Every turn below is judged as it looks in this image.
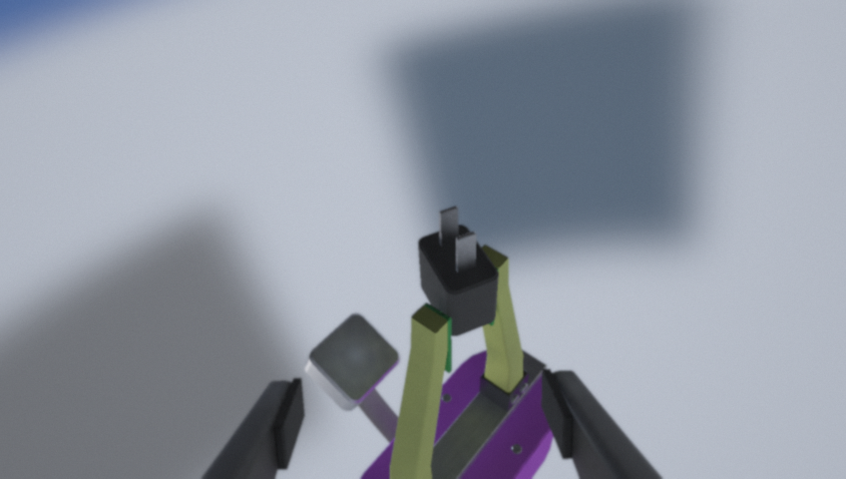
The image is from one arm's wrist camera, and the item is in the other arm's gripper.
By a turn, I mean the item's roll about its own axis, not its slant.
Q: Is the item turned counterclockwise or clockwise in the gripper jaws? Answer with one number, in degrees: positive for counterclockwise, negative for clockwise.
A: -26
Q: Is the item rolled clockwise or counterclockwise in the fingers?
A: Clockwise
